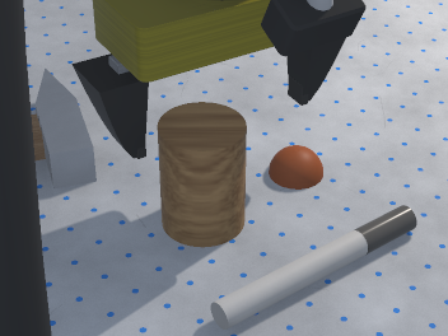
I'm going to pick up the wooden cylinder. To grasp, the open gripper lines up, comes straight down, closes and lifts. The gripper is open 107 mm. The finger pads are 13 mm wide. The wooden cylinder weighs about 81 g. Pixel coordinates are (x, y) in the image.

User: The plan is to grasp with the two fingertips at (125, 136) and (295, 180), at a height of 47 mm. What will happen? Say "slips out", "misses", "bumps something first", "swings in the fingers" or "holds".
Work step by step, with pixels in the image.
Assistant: Way in: clear.
The fingers overlap it by 22 mm from their tips.
Width at the pads: 49 mm
Once gripped, the pads press on it head-on.
Weight: about 81 g
Center of mass: (202, 174), 1 mm horizontally from the middle of where it's gripped
The pads can hold that.
Answer: holds
